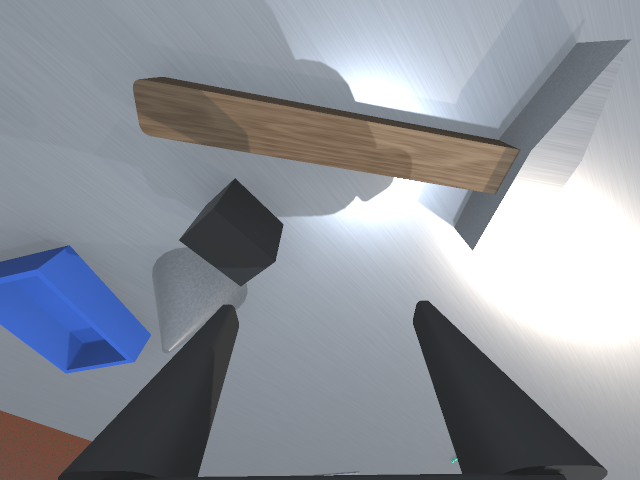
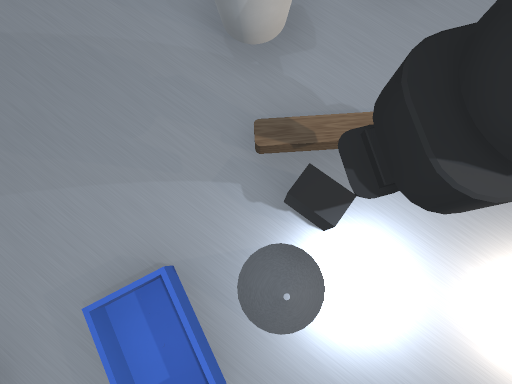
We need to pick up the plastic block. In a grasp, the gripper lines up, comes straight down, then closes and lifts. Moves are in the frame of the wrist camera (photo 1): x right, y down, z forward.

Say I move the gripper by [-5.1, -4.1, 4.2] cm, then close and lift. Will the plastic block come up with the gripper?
Yes.

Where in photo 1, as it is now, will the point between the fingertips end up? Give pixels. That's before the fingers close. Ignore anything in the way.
[229, 217]

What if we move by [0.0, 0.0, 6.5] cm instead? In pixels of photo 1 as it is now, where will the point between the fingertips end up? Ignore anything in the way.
[323, 285]

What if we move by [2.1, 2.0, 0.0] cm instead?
[379, 364]

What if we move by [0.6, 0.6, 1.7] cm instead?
[338, 317]
